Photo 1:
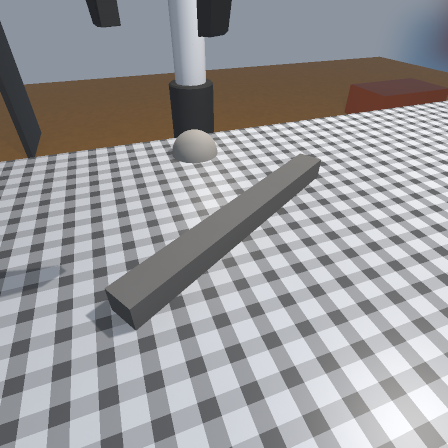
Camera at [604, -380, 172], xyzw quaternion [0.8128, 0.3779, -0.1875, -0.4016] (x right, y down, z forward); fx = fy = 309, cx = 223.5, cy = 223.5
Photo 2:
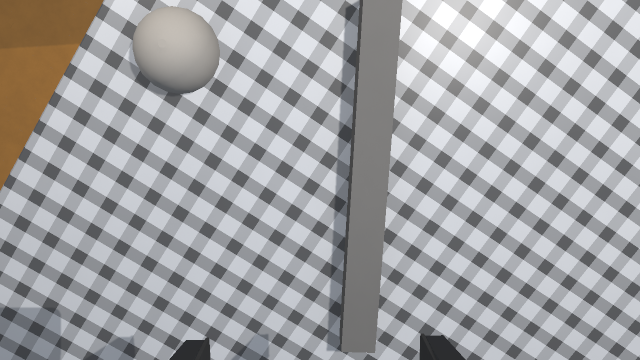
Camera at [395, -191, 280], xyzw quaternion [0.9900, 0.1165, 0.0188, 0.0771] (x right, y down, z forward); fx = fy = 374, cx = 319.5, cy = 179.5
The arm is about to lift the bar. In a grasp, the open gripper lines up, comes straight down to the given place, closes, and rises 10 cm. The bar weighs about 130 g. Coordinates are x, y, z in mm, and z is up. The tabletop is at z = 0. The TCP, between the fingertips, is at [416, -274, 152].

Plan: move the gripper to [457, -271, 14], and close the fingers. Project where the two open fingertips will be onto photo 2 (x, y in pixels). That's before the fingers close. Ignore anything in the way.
[316, 247] and [421, 246]

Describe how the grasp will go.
It's held firmly, and lifts cleanly.
